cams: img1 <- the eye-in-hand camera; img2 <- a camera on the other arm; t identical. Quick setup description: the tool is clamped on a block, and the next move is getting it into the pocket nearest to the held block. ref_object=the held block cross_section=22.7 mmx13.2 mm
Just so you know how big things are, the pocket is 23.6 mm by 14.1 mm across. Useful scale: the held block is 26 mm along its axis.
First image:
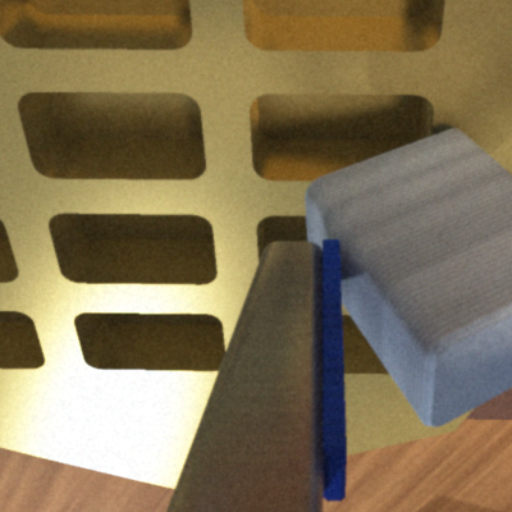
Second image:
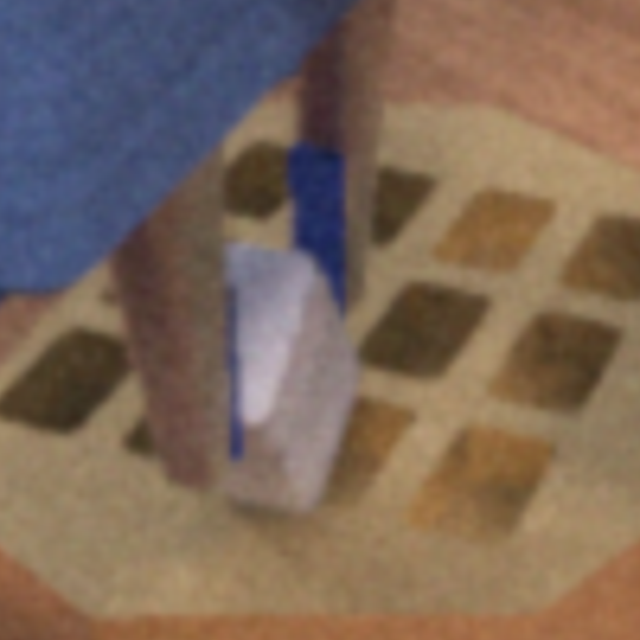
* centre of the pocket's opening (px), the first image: (340, 139)
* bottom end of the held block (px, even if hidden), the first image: (384, 190)
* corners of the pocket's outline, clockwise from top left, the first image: (248, 93), (435, 95), (427, 182), (253, 180)
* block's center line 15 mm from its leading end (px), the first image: (456, 269)
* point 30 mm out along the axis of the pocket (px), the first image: (344, 329)
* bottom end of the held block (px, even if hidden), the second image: (294, 429)
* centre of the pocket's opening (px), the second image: (339, 446)
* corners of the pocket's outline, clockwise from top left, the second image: (327, 386), (422, 409), (352, 512), (252, 485)
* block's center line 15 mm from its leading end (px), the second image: (264, 374)
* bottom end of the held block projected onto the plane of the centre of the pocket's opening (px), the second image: (296, 464)
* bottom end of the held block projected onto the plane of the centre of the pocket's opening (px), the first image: (382, 162)
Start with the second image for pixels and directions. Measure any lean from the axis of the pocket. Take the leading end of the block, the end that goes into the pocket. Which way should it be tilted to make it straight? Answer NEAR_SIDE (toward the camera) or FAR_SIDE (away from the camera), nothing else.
NEAR_SIDE
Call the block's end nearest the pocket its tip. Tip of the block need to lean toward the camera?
Yes
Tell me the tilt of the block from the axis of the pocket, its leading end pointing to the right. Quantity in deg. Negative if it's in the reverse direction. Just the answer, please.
11.8
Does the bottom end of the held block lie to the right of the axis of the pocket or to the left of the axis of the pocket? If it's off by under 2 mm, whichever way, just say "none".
left
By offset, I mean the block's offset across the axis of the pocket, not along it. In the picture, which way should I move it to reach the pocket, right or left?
right
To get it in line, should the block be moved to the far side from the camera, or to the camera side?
To the far side from the camera, 3.4 mm.
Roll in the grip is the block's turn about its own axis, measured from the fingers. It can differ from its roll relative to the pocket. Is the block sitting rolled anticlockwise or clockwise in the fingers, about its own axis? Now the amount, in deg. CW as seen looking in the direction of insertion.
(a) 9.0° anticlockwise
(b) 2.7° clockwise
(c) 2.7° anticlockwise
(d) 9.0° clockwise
c
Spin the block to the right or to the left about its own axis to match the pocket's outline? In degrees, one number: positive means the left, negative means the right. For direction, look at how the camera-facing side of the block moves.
2.6
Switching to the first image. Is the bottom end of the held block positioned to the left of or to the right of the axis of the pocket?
right
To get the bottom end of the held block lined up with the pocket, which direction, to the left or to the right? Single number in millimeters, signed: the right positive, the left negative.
-5.3
